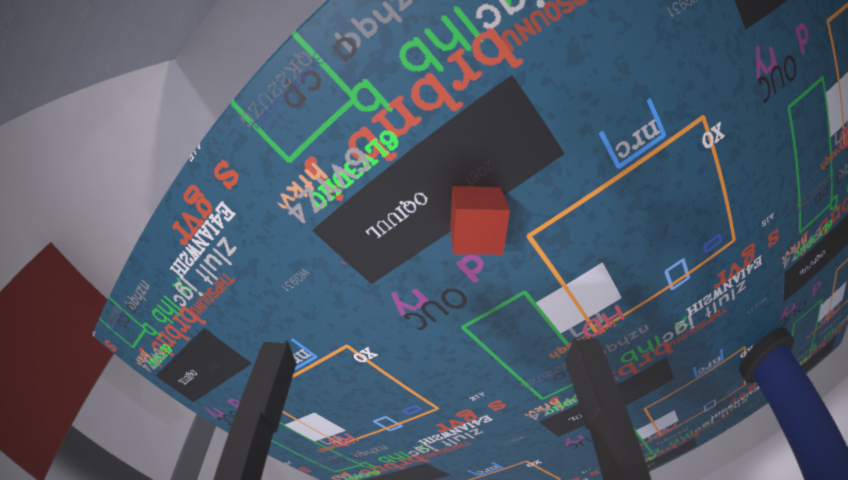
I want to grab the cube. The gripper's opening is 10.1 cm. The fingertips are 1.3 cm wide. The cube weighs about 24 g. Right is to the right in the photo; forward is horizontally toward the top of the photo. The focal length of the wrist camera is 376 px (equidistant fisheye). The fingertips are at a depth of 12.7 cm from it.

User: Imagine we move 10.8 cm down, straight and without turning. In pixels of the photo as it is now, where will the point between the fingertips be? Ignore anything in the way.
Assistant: (429, 209)

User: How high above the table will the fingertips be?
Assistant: 1.7 cm

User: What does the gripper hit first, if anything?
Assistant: Nothing
